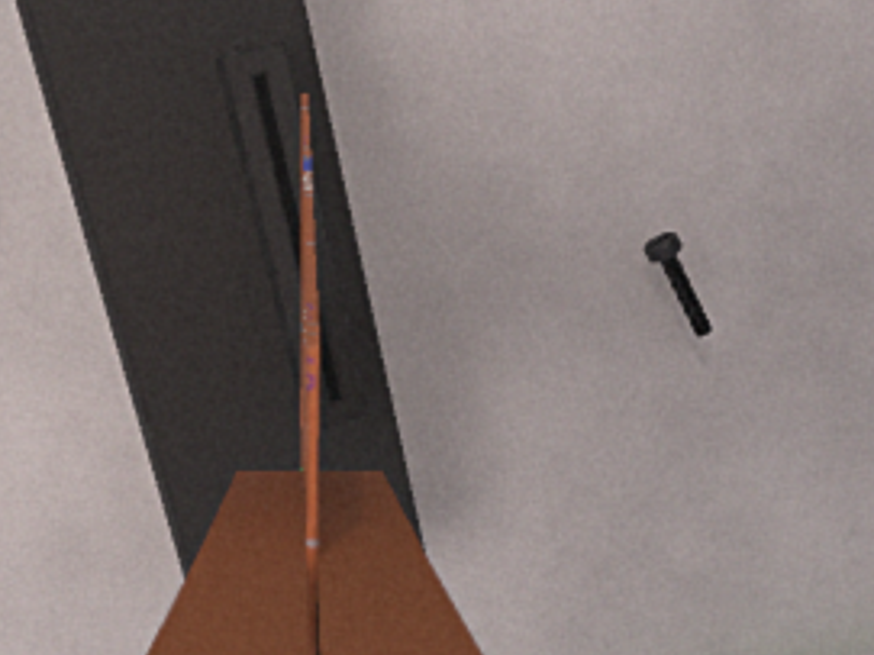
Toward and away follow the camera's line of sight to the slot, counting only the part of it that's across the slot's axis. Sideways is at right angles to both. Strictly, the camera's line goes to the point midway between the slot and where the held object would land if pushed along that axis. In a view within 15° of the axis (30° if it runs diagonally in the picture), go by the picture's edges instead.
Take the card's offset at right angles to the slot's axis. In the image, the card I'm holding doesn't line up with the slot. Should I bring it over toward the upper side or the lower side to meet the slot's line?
upper

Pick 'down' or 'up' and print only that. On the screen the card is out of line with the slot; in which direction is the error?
down

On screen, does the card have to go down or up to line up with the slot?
Up

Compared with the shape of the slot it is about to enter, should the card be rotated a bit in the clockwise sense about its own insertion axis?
No

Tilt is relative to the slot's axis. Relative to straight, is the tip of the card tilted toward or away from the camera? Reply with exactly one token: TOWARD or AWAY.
AWAY

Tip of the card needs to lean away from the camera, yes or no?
No

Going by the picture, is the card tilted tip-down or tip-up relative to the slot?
tip-up
